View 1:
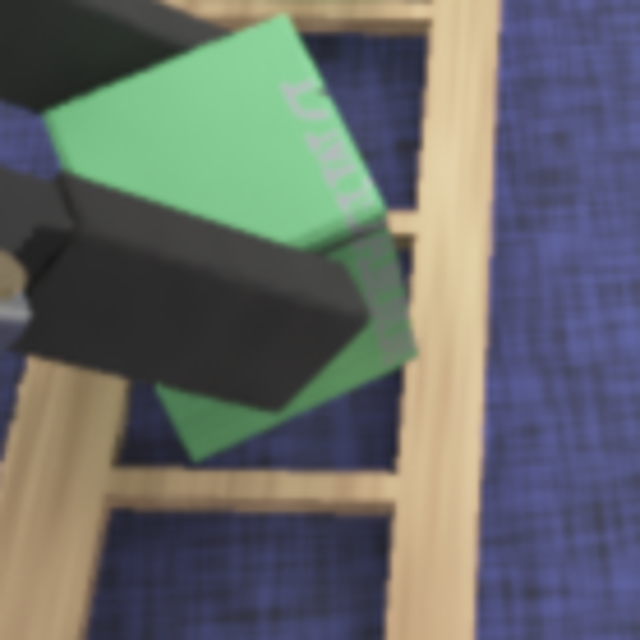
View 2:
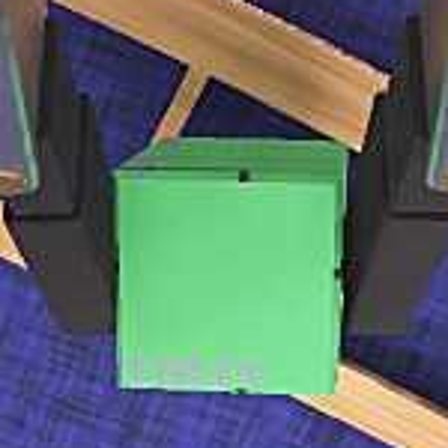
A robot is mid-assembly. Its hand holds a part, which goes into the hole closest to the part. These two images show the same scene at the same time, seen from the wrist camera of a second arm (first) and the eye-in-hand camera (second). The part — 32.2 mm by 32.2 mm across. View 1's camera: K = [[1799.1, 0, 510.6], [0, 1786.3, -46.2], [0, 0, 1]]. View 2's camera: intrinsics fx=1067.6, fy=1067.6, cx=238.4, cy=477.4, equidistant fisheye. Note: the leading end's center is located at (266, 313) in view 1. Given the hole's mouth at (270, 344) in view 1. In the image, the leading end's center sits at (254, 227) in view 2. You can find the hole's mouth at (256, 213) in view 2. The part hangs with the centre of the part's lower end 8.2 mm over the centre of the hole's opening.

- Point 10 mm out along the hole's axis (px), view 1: (263, 306)
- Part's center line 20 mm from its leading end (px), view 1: (240, 244)
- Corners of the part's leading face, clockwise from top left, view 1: (127, 271), (326, 185), (410, 357), (200, 455)
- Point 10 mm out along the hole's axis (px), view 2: (254, 229)
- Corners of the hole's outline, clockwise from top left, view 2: (209, 75), (399, 173), (298, 343), (118, 255)
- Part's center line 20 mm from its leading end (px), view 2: (242, 252)
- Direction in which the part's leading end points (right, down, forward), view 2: [0.11, -0.42, 0.90]
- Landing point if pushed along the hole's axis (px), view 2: (255, 214)
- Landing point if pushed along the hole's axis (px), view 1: (272, 344)
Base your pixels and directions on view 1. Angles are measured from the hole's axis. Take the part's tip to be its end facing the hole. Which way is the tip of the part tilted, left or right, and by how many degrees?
Right, 4 degrees
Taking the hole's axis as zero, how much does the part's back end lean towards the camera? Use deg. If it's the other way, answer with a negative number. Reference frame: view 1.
5
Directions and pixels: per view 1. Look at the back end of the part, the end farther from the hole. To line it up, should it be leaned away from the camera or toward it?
Away
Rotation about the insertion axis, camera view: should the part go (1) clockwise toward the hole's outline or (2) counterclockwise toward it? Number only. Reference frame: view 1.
1
